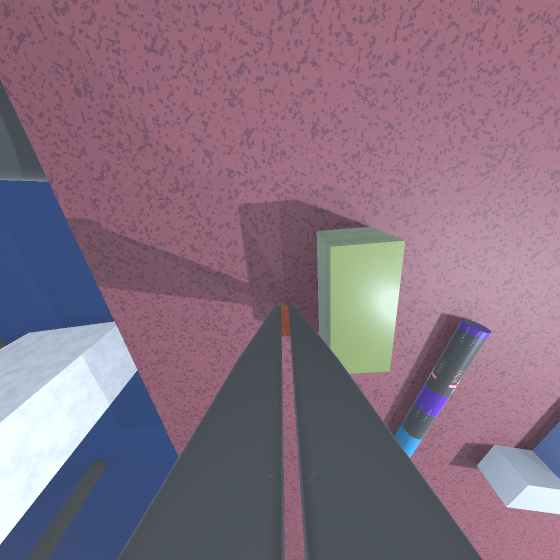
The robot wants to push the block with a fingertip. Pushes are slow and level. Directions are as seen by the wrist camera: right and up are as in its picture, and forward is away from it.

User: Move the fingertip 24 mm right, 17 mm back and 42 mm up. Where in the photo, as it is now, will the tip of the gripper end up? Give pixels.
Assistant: (327, 238)

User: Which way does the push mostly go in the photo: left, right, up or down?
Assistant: up

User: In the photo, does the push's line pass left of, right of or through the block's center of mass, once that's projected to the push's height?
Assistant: Left of it

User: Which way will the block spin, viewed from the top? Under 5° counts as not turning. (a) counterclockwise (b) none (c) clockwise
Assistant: c

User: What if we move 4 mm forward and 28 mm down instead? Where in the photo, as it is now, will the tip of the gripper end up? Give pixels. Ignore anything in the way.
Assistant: (284, 350)
